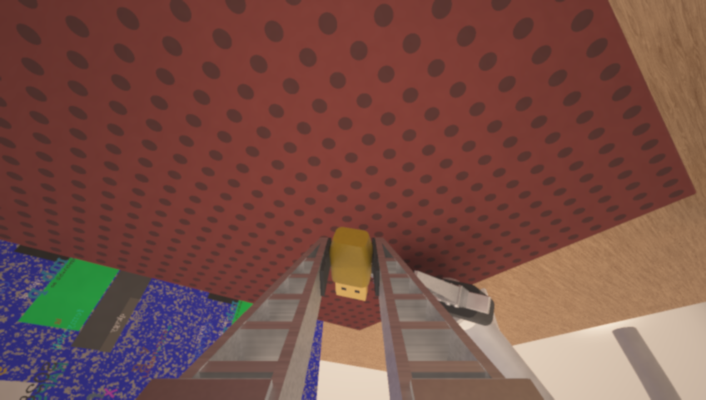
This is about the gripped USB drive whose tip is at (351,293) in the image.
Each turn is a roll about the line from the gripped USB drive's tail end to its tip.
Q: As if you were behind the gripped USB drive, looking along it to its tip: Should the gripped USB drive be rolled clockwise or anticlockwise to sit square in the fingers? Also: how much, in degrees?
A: 13° anticlockwise
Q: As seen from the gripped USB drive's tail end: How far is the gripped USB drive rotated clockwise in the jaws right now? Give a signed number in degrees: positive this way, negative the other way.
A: 13
